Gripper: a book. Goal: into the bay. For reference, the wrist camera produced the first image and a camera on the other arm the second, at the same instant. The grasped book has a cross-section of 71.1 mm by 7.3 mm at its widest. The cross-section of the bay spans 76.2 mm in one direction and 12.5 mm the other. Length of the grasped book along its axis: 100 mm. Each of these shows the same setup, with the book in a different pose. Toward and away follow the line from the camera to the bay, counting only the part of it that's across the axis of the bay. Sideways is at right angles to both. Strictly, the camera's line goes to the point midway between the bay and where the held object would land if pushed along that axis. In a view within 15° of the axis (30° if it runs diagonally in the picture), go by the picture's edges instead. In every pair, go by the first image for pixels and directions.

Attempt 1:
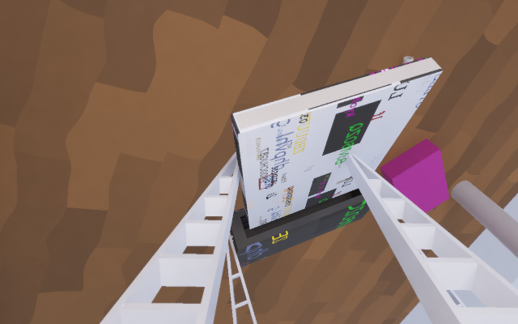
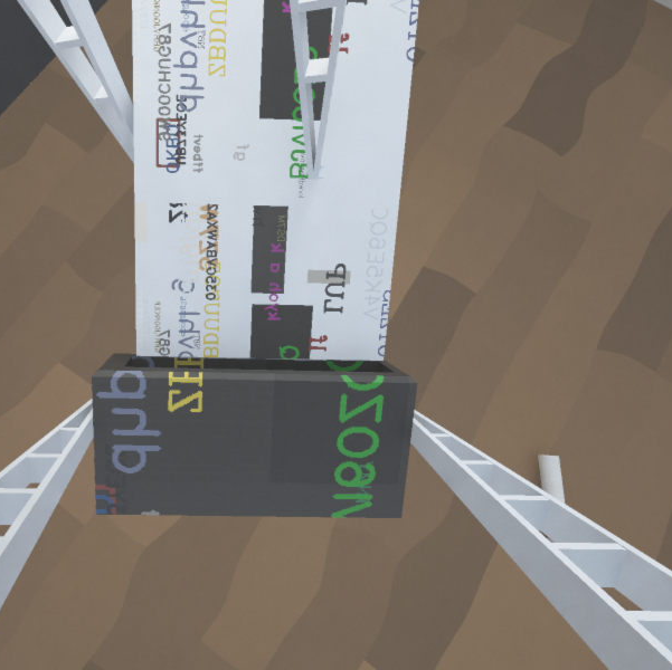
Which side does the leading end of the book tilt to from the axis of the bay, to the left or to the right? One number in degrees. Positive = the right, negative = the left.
0.2

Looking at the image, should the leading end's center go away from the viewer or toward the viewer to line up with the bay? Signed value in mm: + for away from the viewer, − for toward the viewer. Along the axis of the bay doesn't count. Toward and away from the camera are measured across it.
-1

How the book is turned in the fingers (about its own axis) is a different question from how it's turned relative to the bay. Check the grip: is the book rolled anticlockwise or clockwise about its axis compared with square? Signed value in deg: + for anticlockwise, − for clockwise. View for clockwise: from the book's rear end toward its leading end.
21.2
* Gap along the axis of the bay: 2 mm

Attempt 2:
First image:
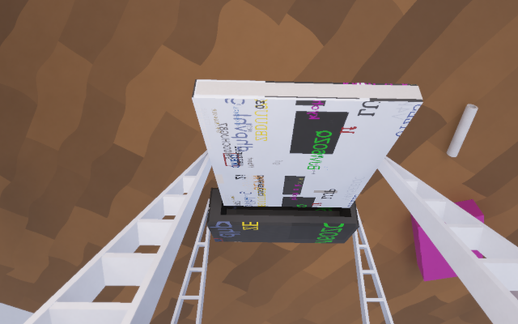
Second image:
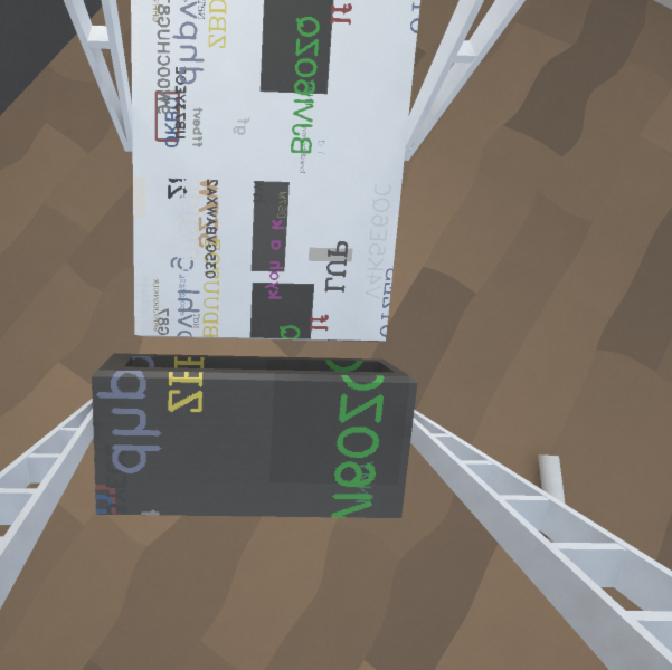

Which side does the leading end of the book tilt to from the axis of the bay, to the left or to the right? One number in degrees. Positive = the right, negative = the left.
0.0

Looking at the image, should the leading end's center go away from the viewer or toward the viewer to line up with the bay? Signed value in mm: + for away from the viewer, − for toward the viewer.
0

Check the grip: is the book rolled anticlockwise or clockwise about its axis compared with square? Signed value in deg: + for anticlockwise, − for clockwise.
0.0
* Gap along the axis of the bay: 8 mm

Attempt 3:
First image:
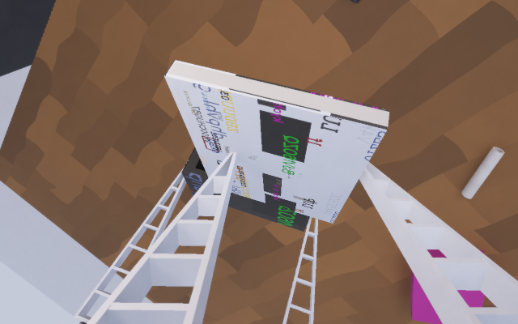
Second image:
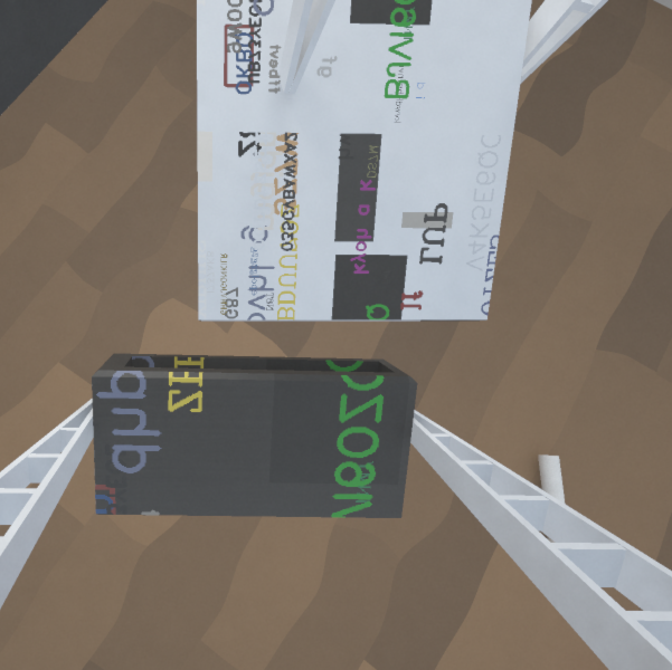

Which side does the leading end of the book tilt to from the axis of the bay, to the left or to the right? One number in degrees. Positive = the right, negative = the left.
1.7

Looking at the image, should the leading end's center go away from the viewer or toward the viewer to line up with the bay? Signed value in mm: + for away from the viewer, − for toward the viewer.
21

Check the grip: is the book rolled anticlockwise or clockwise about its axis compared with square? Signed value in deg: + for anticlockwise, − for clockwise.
-16.6
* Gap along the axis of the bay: 17 mm

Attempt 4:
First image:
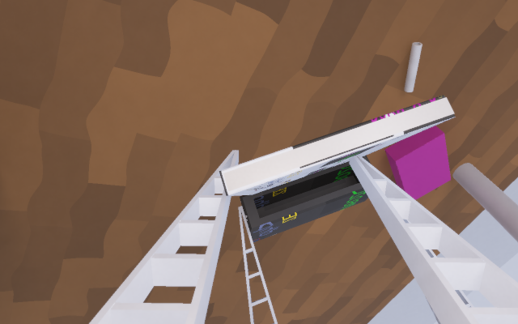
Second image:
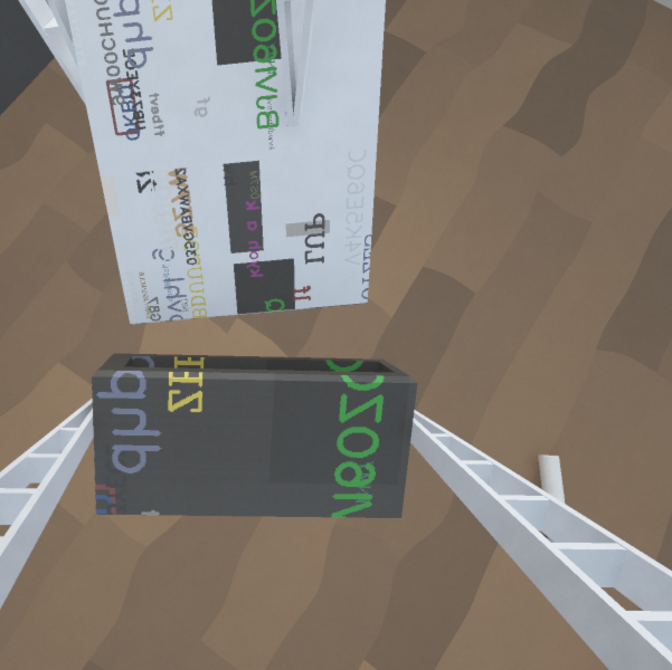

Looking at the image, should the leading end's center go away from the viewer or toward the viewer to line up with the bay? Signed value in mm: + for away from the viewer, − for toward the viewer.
-4

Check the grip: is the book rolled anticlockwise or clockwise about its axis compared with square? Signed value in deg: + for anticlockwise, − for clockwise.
19.6
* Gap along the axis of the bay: 15 mm
